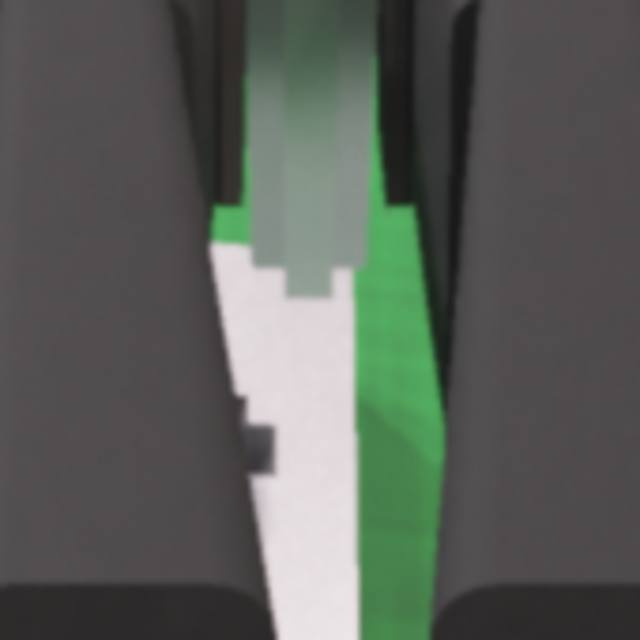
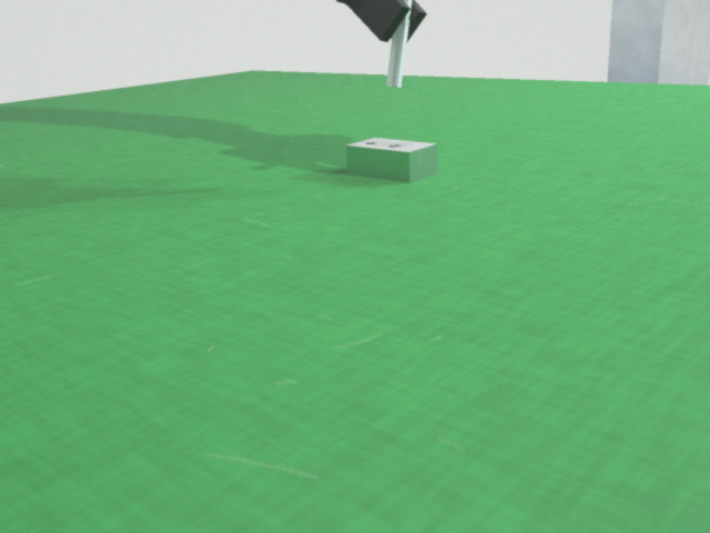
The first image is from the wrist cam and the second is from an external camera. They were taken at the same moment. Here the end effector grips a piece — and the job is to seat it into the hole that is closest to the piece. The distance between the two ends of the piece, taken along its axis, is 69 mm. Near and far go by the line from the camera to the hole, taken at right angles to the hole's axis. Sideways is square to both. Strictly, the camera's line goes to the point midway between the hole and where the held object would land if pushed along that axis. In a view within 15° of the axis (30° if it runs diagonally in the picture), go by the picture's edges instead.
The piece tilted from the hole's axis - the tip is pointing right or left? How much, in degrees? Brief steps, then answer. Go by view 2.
Tip at (393, 86)
30 mm back along its center line: (400, 33)
If it were straight, that would be at (392, 32)
The difference has a component of 8.2 px right
At about 1.76 px/mm, that's 8.2 / 1.76 = 4.7 mm
Its top leans asin(4.7 / 30) = 9° that way, so its tip points left
Final answer: Left, 9 degrees
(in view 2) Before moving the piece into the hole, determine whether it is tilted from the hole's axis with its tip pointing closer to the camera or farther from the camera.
Closer
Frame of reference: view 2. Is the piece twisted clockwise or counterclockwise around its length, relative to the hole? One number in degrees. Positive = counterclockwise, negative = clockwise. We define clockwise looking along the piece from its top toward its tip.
0
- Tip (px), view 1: (308, 247)
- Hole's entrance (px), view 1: (220, 445)
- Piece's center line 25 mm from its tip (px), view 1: (310, 48)
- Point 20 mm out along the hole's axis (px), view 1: (268, 337)
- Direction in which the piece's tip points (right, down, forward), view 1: [0.00, 0.67, 0.74]
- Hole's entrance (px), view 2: (395, 145)
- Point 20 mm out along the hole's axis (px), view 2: (394, 112)
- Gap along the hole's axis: 34.6 mm
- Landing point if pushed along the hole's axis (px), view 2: (395, 145)
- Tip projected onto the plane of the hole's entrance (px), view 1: (220, 446)
